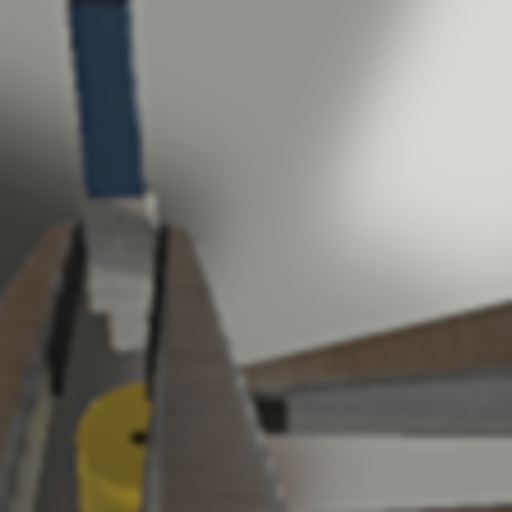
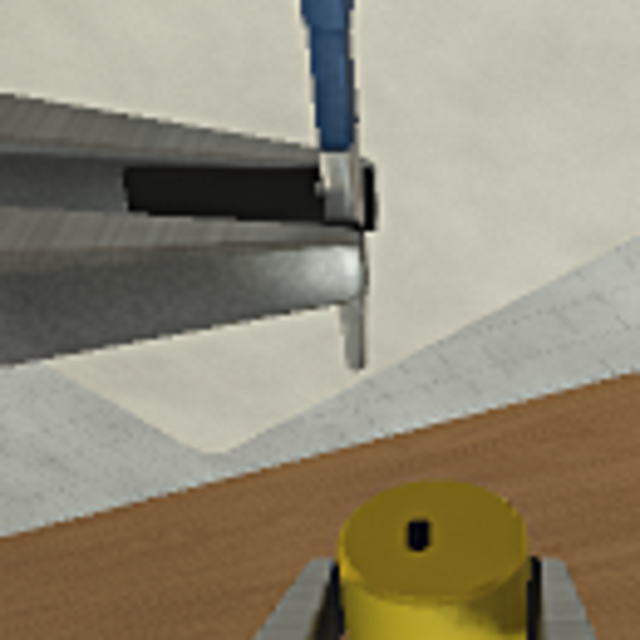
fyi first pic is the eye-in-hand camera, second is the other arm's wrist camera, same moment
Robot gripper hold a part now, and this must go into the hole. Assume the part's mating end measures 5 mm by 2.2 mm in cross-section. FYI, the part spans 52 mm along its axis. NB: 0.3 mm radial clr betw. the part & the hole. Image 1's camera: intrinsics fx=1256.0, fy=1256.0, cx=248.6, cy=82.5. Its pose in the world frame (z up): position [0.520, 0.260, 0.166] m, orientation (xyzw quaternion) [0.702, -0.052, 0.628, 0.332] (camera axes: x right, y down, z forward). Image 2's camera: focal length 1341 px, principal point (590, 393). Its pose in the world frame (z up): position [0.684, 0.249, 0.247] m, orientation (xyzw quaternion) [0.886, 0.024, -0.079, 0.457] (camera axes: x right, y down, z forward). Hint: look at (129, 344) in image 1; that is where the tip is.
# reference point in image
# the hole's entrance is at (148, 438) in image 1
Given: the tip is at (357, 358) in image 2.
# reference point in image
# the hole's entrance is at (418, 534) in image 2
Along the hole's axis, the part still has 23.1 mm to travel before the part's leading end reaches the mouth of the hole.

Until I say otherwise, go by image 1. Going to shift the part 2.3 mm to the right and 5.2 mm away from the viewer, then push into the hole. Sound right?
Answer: Not yet. Swing the part's rear end 2° to the right, pivoting on its tip. Then make that move, and push it straight in.
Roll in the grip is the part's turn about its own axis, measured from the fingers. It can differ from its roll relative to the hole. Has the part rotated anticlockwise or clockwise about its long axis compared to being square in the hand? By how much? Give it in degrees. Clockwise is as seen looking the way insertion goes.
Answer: Can't tell exactly from this view: probably between 19° clockwise and 13° anticlockwise. I'd look again from closer, or from another side.
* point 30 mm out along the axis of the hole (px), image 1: (144, 278)
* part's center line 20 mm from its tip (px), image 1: (118, 224)
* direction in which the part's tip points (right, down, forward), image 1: [0.02, 0.86, 0.50]
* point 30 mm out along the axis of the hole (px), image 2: (404, 311)
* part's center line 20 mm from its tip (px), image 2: (342, 183)
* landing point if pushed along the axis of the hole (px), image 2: (372, 525)
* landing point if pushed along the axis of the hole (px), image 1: (134, 465)
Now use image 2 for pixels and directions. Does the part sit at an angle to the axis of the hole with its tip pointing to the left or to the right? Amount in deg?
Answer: 0°
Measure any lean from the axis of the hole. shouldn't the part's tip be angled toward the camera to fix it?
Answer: no
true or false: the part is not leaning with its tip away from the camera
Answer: true
